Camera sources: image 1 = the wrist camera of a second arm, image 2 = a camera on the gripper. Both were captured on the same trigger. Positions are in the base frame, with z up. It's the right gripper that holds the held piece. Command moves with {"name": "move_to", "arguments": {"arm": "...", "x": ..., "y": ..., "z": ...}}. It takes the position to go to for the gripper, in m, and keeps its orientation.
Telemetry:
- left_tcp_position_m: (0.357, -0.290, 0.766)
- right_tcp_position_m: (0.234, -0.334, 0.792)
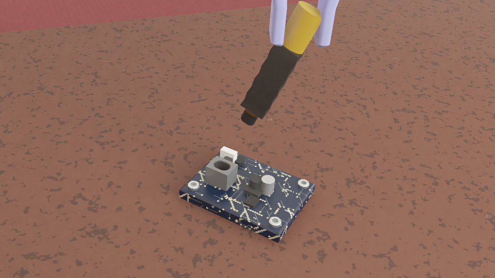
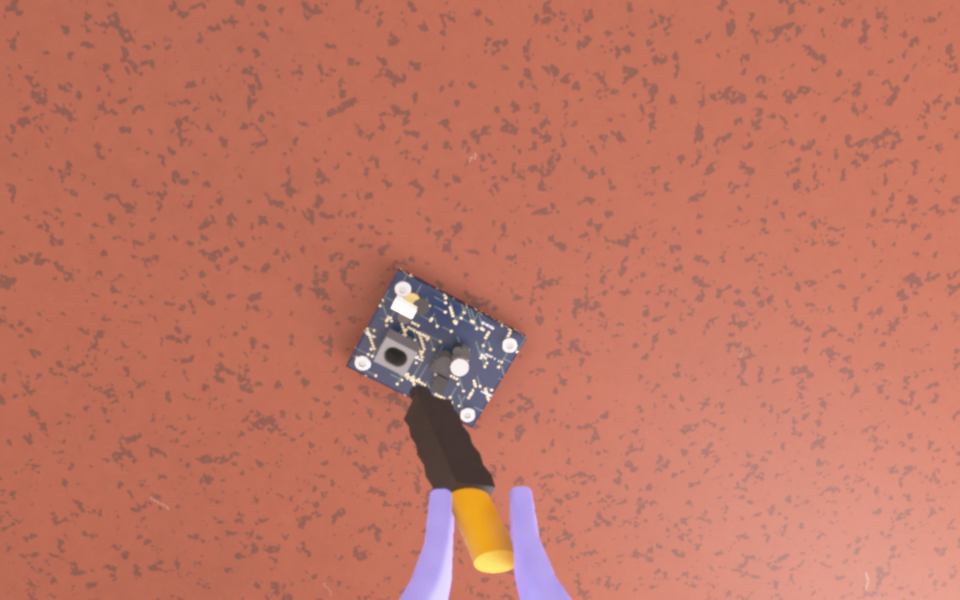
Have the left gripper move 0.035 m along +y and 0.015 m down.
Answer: {"name": "move_to", "arguments": {"arm": "left", "x": 0.357, "y": -0.255, "z": 0.751}}
